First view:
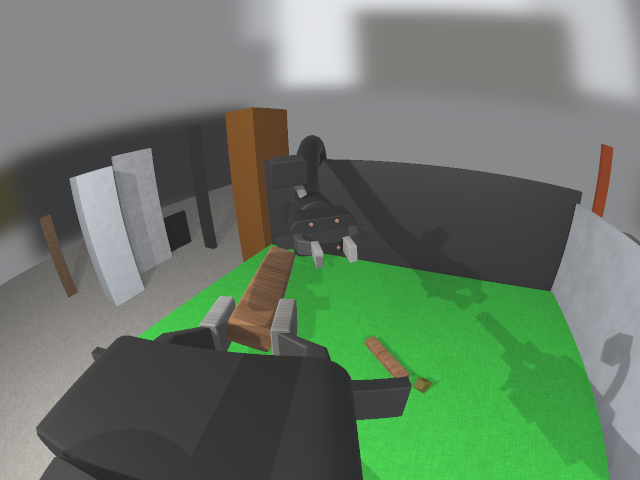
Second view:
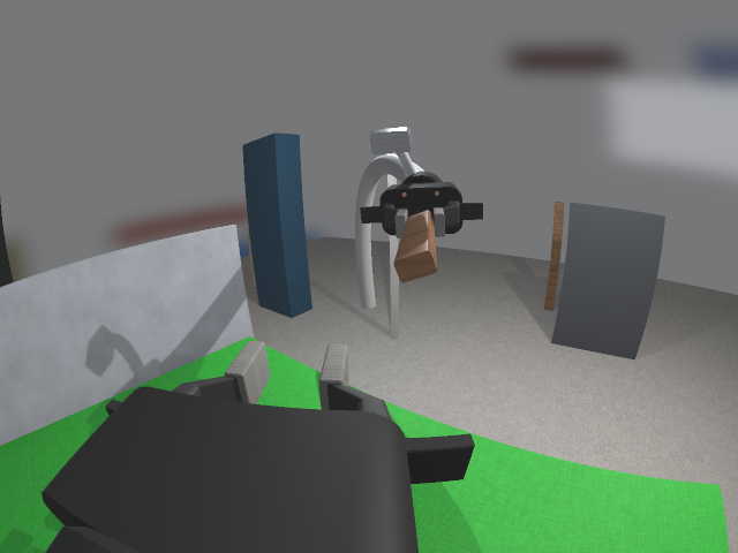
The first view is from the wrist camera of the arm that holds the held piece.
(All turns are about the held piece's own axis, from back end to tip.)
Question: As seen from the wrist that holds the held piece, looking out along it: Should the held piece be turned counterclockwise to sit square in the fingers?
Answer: yes
